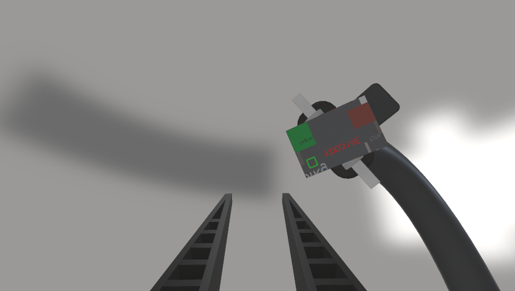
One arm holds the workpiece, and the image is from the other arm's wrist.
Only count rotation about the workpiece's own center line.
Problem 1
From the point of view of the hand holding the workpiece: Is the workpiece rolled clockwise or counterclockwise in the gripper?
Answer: Counterclockwise
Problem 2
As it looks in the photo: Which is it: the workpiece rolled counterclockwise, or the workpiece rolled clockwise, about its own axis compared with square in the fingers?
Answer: Clockwise
